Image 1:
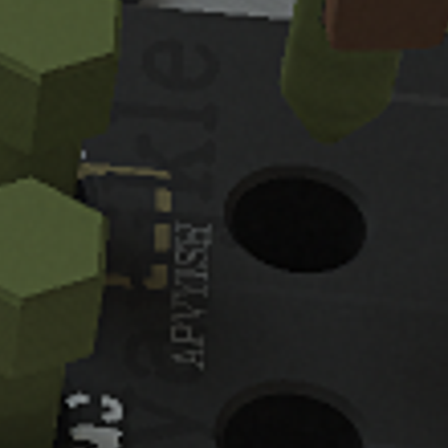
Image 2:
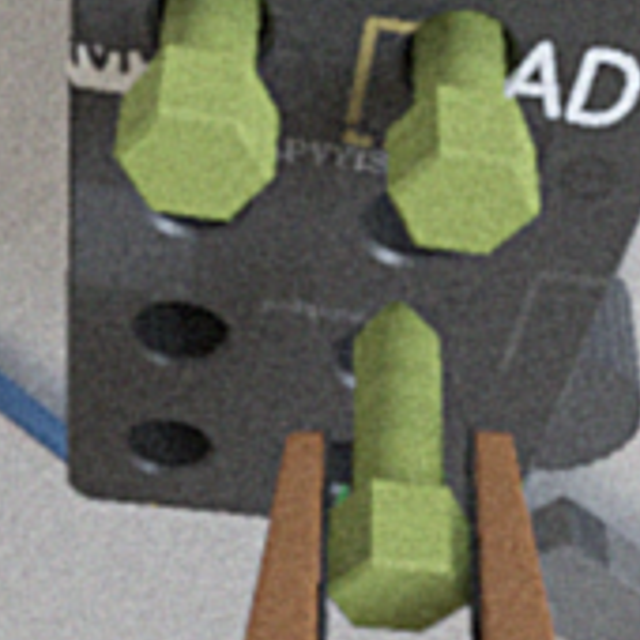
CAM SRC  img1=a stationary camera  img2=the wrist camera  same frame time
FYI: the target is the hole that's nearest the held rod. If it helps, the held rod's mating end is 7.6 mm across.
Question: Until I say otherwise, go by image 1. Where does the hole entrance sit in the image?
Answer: (300, 218)
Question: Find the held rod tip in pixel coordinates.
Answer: (326, 132)
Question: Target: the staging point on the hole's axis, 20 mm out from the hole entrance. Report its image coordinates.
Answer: (343, 20)
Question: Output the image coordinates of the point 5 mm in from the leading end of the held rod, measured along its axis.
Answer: (336, 82)
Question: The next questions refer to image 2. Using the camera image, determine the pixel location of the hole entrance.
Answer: (414, 227)
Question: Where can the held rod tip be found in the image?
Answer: (396, 309)
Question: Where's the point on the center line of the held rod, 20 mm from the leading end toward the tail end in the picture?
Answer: (398, 488)
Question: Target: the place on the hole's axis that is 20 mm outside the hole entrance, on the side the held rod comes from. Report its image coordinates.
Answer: (415, 389)
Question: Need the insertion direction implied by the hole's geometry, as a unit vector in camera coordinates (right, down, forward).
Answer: [0.00, -0.79, 0.61]
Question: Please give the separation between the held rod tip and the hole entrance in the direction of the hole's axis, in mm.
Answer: 10.7
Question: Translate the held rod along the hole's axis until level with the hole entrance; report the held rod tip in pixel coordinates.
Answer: (396, 226)
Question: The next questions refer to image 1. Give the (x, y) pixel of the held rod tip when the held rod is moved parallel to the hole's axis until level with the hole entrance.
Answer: (303, 235)
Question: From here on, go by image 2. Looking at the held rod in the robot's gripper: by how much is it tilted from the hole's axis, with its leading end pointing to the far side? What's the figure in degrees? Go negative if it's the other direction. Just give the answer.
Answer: 0
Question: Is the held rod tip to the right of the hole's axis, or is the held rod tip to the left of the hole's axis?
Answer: left
